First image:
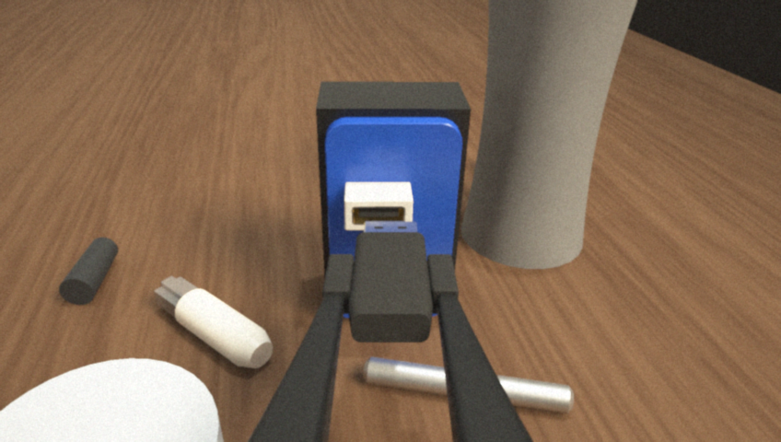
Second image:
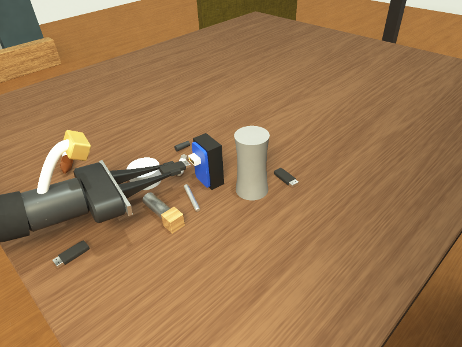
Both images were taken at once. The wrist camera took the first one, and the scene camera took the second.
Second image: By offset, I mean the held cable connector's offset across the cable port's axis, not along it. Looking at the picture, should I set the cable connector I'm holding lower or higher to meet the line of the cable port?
higher

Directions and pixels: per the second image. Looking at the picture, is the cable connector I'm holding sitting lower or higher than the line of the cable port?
lower

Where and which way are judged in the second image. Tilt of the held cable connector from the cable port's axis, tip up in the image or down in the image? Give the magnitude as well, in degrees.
6.2 degrees down

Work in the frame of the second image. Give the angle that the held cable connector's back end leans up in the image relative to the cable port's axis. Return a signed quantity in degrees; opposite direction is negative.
6.2

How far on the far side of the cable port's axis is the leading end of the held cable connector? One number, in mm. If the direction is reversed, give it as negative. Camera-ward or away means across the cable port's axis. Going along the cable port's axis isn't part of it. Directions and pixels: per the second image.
-2.6

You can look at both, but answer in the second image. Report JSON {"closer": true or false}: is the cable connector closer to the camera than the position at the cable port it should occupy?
{"closer": true}

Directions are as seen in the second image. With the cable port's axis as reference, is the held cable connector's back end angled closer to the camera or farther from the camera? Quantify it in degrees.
1.7 degrees closer

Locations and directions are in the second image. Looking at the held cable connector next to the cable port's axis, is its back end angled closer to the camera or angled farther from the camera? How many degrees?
1.7 degrees closer
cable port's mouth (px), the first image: (378, 215)
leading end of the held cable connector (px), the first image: (390, 229)
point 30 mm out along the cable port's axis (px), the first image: (381, 273)
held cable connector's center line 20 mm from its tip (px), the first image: (390, 262)
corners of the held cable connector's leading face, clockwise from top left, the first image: (364, 221), (416, 221), (416, 237), (364, 237)
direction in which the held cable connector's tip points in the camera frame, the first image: [0.00, -0.43, 0.90]
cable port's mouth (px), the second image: (191, 160)
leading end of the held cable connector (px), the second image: (188, 163)
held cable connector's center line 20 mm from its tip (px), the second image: (177, 166)
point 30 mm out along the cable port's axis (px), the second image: (176, 167)
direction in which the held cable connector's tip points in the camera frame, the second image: [0.84, -0.28, 0.46]
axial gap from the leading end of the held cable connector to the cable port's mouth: 7.8 mm
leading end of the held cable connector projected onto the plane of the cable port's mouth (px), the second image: (192, 161)
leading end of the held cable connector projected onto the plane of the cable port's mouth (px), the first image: (389, 215)

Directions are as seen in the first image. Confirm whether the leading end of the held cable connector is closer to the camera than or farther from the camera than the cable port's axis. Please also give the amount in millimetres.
0.3 mm farther
